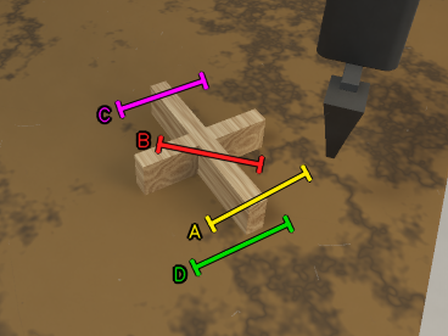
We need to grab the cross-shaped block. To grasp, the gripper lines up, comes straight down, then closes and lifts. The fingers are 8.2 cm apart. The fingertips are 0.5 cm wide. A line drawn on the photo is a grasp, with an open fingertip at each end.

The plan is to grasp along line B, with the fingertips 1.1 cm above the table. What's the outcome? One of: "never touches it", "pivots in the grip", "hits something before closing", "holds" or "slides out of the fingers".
holds
